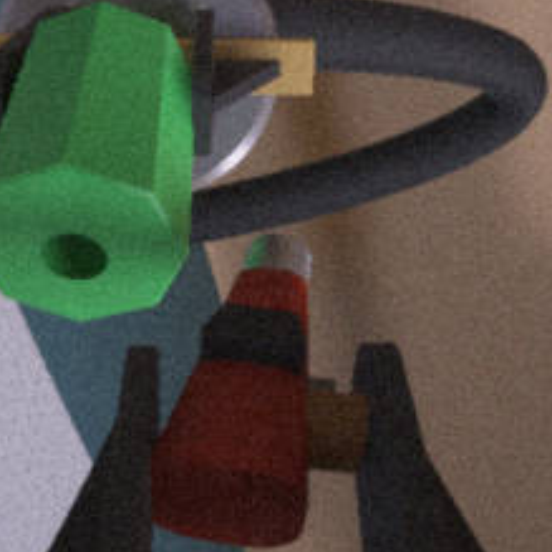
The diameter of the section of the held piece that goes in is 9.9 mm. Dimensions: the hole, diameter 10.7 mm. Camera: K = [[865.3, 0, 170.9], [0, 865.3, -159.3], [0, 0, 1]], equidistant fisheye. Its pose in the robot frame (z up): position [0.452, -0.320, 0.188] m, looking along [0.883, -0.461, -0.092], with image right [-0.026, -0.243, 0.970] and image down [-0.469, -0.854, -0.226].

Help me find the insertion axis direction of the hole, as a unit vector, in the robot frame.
[0.98, -0.18, 0.02]
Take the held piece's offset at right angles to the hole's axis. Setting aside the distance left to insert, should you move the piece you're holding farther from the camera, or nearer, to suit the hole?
Farther
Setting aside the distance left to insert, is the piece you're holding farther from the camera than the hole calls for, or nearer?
Nearer
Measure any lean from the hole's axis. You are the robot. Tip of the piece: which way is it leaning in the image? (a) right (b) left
a
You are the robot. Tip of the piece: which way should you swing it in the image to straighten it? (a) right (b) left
b
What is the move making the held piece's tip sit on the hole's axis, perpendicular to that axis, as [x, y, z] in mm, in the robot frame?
[1.4, 3.6, -31.3]
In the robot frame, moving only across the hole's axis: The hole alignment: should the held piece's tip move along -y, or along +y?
+y
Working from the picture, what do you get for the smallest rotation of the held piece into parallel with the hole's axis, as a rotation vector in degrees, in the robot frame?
[2, 10, 3]
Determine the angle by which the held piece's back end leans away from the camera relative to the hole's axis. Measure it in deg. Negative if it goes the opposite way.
-0.1
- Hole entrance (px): (73, 257)
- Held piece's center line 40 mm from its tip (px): (229, 475)
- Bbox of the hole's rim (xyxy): [39, 233, 107, 280]
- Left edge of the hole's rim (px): (39, 254)
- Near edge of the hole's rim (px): (72, 233)
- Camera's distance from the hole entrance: 14.0 cm
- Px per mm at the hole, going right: 6.4
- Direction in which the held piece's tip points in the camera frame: [0.23, -0.30, 0.93]
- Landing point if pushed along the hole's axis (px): (278, 245)
